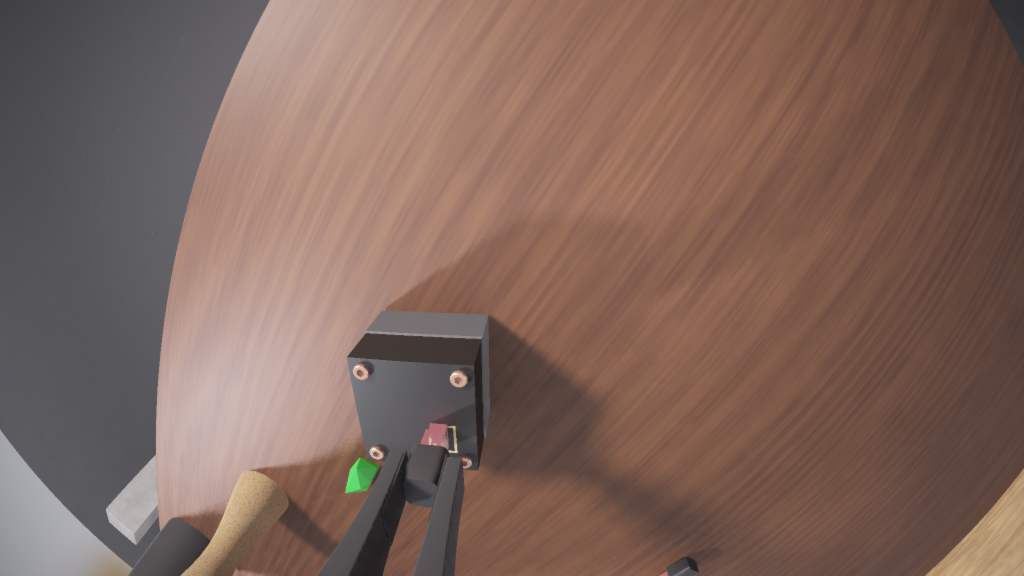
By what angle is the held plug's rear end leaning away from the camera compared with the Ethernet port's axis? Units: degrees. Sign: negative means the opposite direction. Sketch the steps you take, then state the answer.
Tip at (440, 434)
30 mm back along its center line: (423, 488)
If it were straight, that would be at (423, 488)
The difference has a component of 0.2 px towards the camera
At about 1.85 px/mm, that's 0.2 / 1.85 = 0.1 mm
Its rear end leans asin(0.1 / 30) = 0° that way
So: 0
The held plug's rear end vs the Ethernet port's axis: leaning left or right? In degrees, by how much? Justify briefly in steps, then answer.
Tip at (440, 434)
30 mm back along its center line: (423, 488)
If it were straight, that would be at (423, 488)
The difference has a component of 0.7 px left
At about 2.94 px/mm, that's 0.7 / 2.94 = 0.2 mm
Its rear end leans asin(0.2 / 30) = 0° that way
So: 0 degrees
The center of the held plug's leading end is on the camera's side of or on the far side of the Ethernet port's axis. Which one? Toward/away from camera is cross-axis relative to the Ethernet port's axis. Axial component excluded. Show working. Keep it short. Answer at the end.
Tip at (440, 434), Ethernet port at (445, 439)
Gap along the axis ≈ 0.2 mm
Pushed straight in, it lands at (440, 434)
Its miss has a component of 2.8 px towards the camera
Scale that way ≈ 1.84 px/mm
Offset = 2.8 / 1.84 = 1.5 mm
So: Camera's side
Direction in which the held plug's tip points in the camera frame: [0.06, -0.34, 0.94]
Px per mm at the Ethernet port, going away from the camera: 1.8
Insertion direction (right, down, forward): [0.06, -0.34, 0.94]
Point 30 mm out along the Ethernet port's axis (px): (429, 493)
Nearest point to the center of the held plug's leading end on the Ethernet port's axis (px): (445, 439)
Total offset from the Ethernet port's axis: 2.9 mm
